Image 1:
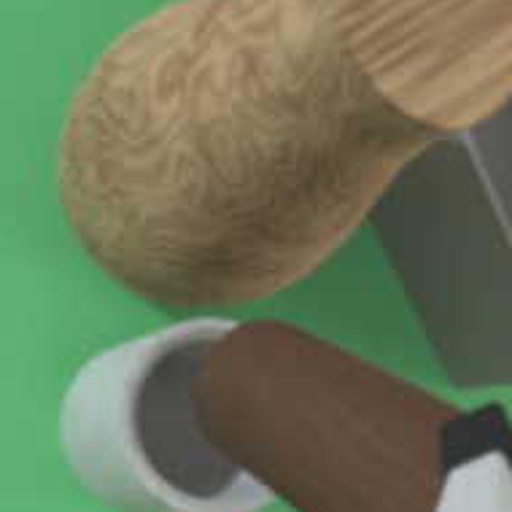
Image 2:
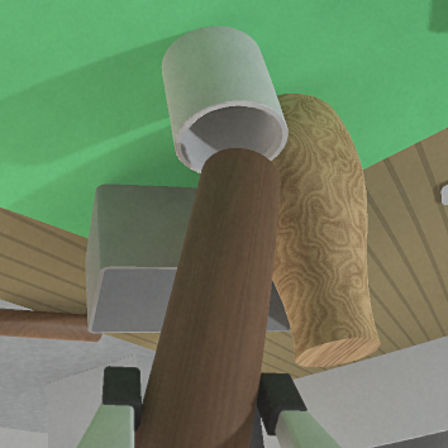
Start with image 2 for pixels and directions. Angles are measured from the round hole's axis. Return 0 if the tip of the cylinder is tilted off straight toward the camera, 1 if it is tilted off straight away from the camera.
1
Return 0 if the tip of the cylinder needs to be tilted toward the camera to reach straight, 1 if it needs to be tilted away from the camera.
0
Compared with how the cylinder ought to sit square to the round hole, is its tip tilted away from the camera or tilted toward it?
Away from the camera
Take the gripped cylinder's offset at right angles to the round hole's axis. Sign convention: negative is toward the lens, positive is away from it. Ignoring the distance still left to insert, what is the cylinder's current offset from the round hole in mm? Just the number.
7
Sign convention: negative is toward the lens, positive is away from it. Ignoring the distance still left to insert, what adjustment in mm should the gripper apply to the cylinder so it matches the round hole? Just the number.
-7
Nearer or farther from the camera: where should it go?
nearer
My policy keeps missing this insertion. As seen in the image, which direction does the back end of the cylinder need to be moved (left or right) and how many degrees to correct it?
Right, 14 degrees
